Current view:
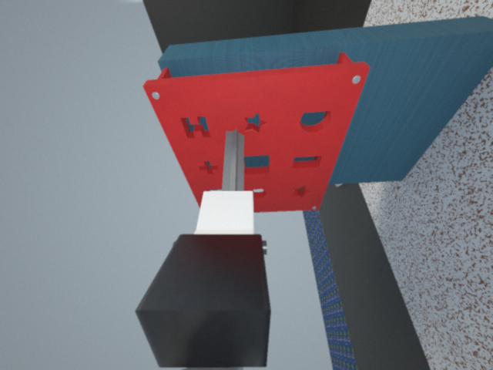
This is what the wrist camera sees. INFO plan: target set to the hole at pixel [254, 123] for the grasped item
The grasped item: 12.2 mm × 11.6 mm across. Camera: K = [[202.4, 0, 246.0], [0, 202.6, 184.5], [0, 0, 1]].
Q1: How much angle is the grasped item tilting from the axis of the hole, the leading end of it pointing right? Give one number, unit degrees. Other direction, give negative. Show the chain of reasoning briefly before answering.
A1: Leading end at (234, 135)
30 mm back along its center line: (233, 171)
If it were straight, that would be at (232, 167)
The difference has a component of 0.3 px right
At about 1.73 px/mm, that's 0.3 / 1.73 = 0.2 mm
Its tail end leans asin(0.2 / 30) = 0° that way
Answer: 0
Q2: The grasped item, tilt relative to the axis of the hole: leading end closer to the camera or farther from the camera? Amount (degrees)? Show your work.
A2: If it were straight, the grasped item would be seen about 37° from end-on
It's seen about 43° from end-on
Its tail end leans 43 - 37 = 6° farther from the camera, so its leading end points closer to the camera
Answer: 6 degrees closer
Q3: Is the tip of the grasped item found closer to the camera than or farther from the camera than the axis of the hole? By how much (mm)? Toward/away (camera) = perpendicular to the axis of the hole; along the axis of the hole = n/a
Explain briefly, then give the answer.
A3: Leading end at (234, 135), hole at (254, 123)
Gap along the axis ≈ 3.1 mm
Pushed straight in, it lands at (234, 132)
Its miss has a component of 8.8 px farther from the camera
Scale that way ≈ 1.28 px/mm
Offset = 8.8 / 1.28 = 6.9 mm
Answer: 6.9 mm farther
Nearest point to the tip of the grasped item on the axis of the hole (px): (254, 126)
